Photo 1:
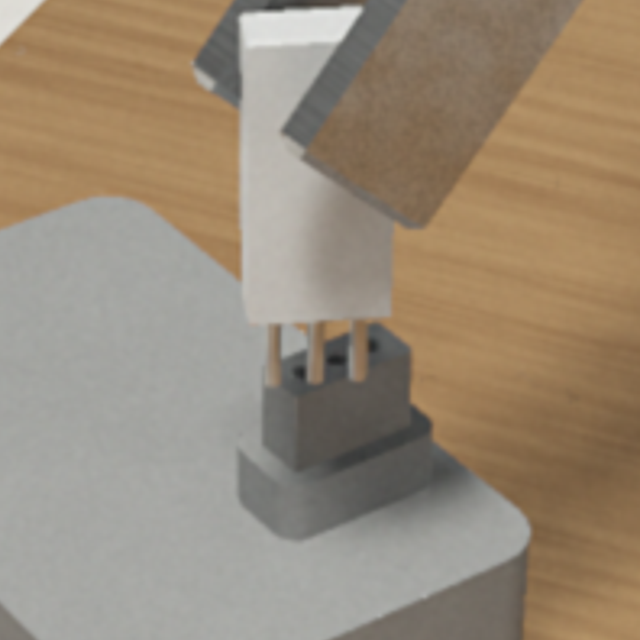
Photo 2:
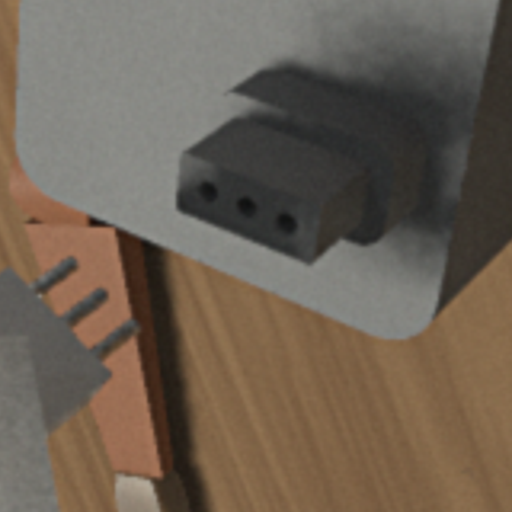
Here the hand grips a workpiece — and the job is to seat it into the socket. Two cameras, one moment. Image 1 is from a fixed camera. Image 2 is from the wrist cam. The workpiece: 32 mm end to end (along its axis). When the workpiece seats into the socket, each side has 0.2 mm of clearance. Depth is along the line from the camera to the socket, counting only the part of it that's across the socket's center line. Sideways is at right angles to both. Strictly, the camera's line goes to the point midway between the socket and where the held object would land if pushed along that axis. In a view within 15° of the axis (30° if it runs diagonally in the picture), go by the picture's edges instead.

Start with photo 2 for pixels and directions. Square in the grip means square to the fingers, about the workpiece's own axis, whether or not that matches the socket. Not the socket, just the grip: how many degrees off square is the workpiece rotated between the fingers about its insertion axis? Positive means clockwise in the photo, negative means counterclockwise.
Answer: 28°

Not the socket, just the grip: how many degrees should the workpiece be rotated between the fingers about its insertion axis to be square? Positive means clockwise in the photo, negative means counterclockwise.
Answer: -28°

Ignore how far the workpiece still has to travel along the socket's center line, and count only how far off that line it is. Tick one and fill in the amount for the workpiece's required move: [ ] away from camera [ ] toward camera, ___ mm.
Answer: Toward camera, 12.1 mm

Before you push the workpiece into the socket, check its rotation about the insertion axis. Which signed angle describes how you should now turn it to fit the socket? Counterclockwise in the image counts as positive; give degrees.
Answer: +28°

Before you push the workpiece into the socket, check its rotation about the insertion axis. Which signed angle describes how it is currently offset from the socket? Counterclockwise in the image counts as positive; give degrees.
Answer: -28°

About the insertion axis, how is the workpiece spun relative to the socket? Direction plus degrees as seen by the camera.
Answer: CW 28°
